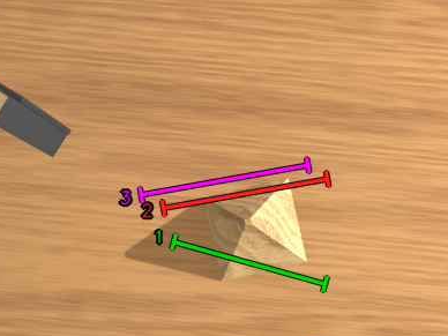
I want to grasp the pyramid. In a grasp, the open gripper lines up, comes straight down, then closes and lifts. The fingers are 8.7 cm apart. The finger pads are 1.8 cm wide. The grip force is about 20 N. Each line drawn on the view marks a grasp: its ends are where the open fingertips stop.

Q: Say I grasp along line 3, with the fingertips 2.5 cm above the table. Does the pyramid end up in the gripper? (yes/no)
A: no
